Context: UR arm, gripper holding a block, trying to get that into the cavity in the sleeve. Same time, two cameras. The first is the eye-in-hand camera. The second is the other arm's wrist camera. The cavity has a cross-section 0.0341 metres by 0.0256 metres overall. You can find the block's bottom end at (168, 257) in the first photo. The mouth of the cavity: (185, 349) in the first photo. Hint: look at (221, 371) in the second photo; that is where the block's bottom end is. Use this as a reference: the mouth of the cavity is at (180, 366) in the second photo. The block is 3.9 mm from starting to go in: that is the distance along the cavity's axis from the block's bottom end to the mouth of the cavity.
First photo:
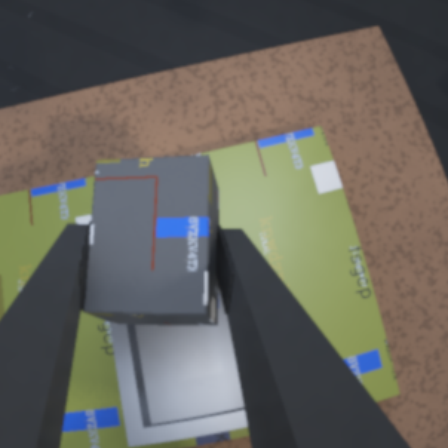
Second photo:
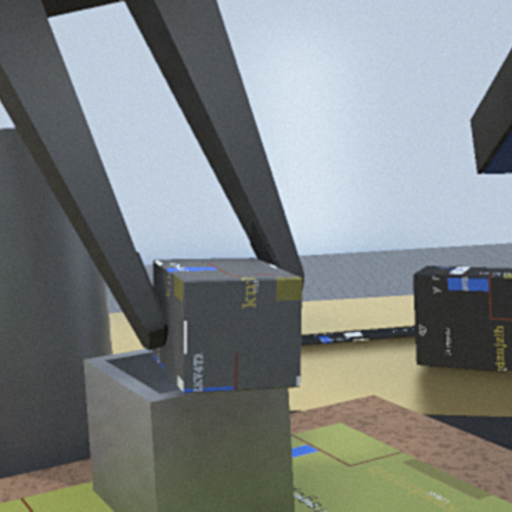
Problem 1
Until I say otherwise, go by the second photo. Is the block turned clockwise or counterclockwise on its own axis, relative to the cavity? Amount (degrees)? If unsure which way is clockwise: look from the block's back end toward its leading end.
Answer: clockwise, 12.4 degrees

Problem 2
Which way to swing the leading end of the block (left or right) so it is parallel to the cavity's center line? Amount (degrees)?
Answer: right, 4.2 degrees

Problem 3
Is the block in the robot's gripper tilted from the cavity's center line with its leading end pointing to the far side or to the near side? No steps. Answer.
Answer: near side

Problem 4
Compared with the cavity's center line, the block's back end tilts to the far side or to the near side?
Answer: far side

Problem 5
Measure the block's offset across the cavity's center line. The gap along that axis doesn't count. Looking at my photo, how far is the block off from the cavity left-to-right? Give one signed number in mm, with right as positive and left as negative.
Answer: +9 mm

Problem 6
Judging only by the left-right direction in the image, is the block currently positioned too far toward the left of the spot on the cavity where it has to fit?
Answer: No

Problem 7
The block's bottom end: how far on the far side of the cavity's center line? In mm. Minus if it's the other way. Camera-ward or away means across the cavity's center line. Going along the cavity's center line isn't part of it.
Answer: -20

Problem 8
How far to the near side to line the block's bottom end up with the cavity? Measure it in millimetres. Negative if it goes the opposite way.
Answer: -20
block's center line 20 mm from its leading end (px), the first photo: (149, 235)
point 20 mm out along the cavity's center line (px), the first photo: (177, 342)
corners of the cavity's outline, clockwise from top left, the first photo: (121, 290), (224, 269), (253, 407), (143, 428)
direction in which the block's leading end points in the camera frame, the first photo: [0.24, 0.45, 0.86]
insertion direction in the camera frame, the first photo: [0.17, 0.47, 0.87]
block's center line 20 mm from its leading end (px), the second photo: (223, 279)
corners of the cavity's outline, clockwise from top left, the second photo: (104, 360), (197, 343), (263, 373), (160, 393)
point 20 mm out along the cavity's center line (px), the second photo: (175, 283)
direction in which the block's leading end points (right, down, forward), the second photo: [-0.01, 1.00, 0.06]
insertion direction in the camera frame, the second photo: [0.06, 0.99, 0.09]
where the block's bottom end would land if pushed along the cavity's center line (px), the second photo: (222, 388)
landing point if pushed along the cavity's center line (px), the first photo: (169, 260)
